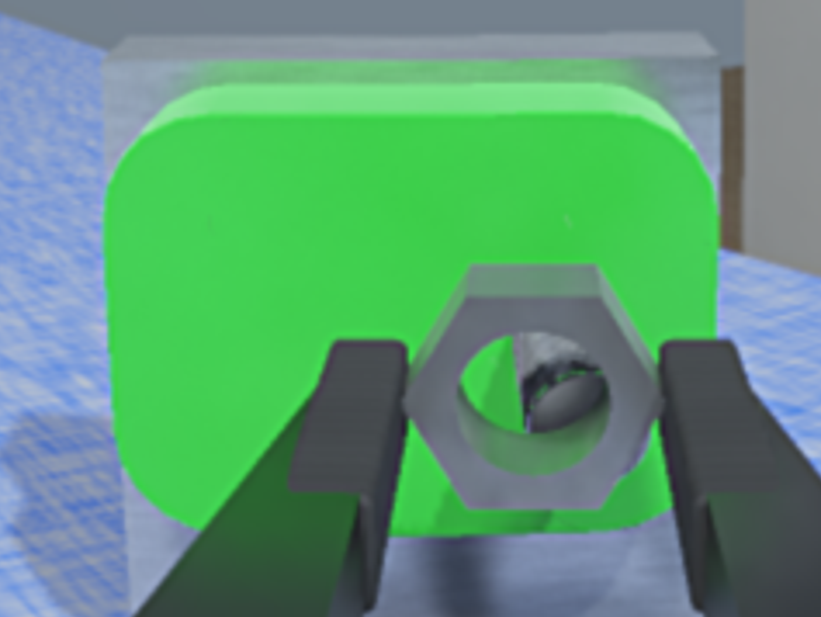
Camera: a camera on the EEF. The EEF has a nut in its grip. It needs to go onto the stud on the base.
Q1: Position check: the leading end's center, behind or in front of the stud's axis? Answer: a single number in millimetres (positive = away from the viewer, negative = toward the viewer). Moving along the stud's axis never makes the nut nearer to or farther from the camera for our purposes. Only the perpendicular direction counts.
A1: -8.0
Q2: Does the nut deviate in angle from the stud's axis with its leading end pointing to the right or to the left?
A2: right
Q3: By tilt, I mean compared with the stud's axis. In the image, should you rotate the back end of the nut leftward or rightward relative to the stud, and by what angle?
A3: Rightward, 2.8°
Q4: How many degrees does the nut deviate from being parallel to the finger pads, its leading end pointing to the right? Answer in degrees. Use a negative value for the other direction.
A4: 0.0
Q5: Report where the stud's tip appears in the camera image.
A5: [589, 431]
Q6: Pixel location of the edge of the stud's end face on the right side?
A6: [651, 419]
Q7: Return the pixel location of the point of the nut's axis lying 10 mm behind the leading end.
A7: [533, 404]
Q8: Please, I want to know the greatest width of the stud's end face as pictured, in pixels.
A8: 127
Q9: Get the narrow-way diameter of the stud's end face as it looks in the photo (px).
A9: 115
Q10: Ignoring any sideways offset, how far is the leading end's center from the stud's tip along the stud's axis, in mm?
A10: 2.2 mm
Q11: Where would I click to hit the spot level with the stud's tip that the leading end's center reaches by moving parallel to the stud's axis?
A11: [532, 358]
